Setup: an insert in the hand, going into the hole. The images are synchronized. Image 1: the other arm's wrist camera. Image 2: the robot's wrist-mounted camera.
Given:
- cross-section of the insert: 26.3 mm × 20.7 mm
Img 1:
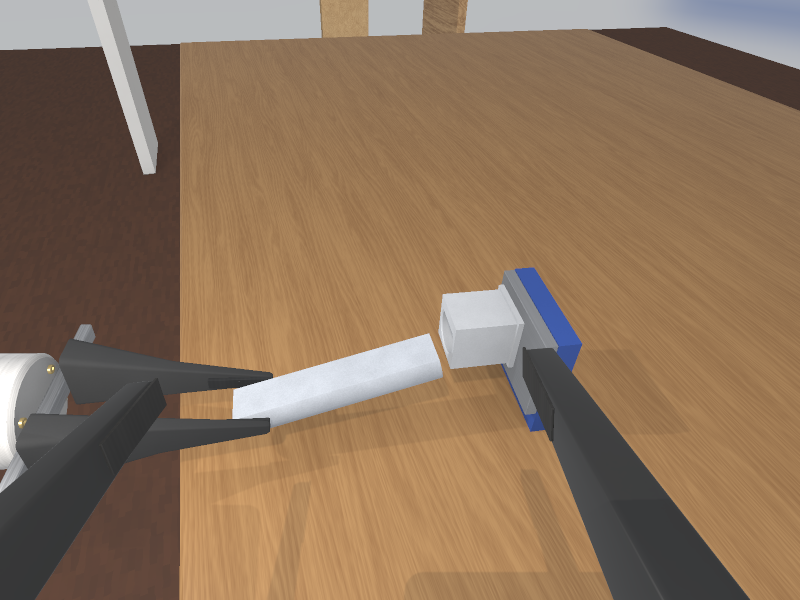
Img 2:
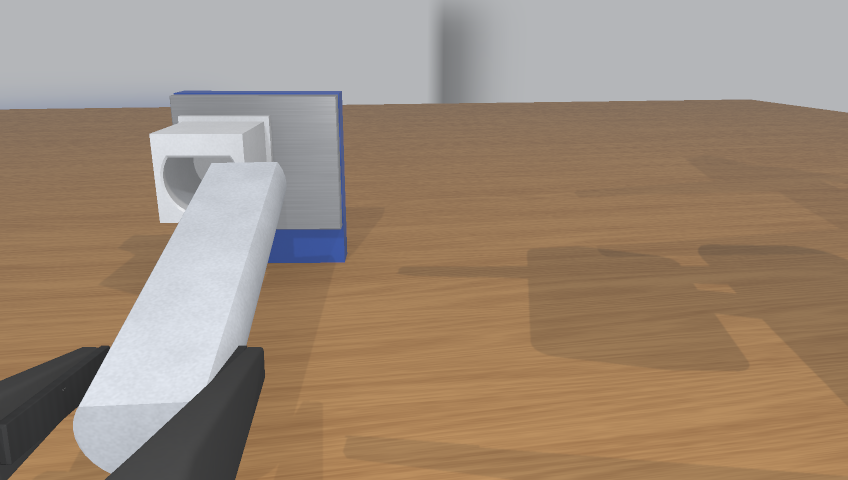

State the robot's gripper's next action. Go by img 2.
Tilt the insert's tail end 3 degrees left and 12 degrees up in the image, pivoting on its leading end. Move the insert 19.2 mm left and 0.9 mm down in the image. Then slide it straight in.
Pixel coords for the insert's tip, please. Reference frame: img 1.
(435, 355)
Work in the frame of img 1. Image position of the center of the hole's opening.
(446, 331)
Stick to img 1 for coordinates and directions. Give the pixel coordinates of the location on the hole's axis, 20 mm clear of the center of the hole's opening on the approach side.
(414, 334)
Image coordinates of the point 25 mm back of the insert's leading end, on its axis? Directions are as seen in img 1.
(393, 367)
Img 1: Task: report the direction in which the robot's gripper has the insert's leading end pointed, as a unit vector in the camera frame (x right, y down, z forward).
[0.96, -0.27, 0.07]
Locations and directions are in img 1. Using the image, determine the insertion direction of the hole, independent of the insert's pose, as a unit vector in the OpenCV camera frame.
[0.98, -0.08, 0.16]
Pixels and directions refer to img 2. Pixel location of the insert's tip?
(247, 183)
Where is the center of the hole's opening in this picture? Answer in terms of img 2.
(200, 179)
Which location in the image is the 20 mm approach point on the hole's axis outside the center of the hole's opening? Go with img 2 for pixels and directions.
(181, 191)
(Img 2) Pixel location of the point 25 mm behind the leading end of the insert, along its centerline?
(234, 216)
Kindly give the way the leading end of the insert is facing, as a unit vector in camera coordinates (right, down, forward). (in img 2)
[-0.08, -0.48, 0.87]
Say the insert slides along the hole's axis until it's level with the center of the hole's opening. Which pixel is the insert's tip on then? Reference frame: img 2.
(254, 176)
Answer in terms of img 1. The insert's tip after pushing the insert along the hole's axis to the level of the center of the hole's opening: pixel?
(454, 353)
